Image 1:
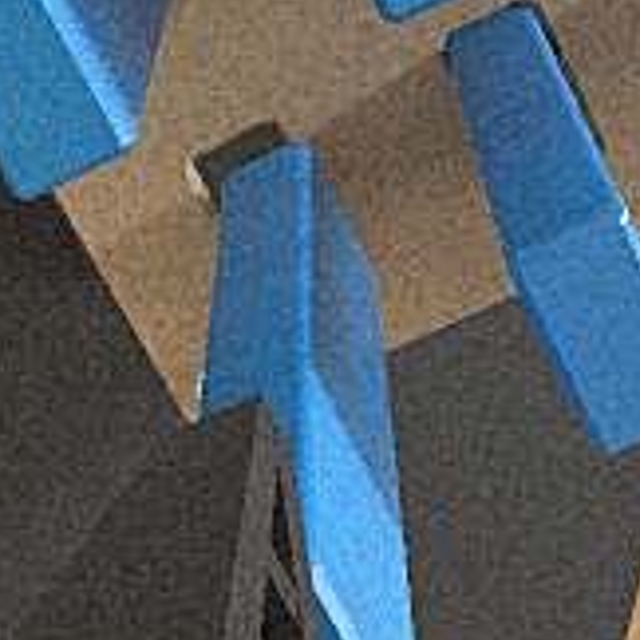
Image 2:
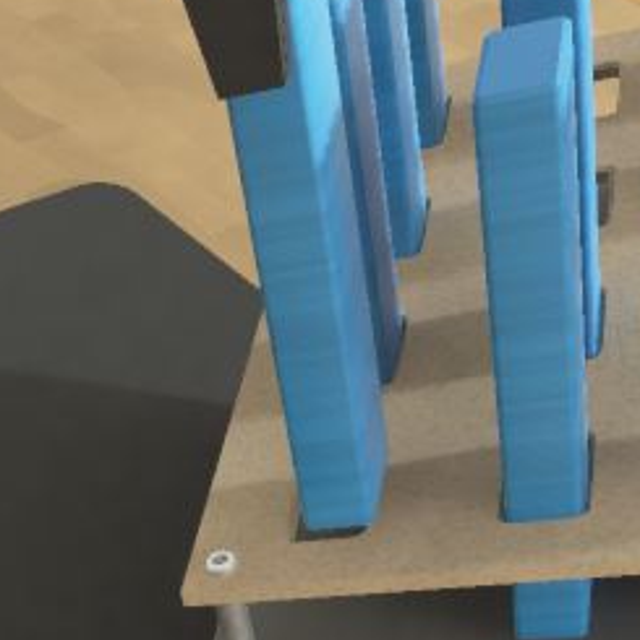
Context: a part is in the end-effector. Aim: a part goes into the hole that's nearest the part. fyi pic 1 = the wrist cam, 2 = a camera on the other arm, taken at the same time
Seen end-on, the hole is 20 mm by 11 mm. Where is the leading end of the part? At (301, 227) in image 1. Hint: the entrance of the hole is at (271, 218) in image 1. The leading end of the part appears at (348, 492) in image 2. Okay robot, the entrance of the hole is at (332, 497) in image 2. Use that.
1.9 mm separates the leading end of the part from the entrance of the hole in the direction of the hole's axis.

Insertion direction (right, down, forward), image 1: [-0.02, -0.34, 0.94]
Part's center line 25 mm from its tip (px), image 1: (301, 319)
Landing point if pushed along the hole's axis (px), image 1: (301, 221)
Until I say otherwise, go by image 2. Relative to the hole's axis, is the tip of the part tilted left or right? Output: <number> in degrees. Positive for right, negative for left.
0
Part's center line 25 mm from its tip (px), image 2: (325, 351)
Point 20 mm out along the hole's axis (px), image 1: (268, 287)
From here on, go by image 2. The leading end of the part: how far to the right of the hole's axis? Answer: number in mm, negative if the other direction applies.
2.4
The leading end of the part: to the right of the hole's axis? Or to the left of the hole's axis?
Right
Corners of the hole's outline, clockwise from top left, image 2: (306, 462), (376, 455), (360, 533), (287, 540)
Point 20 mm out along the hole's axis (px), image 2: (314, 387)
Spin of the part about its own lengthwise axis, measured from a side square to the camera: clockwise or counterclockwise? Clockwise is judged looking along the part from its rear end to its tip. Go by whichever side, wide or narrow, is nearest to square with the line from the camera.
Clockwise
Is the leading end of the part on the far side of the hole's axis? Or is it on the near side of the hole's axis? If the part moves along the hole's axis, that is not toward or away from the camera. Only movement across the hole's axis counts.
Near side
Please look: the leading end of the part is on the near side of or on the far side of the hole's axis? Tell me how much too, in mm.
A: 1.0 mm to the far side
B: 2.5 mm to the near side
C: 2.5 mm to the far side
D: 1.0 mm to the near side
B
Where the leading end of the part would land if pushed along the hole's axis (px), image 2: (349, 502)
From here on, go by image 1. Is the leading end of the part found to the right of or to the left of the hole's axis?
Right
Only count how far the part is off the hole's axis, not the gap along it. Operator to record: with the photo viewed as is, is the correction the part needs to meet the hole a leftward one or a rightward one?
Leftward
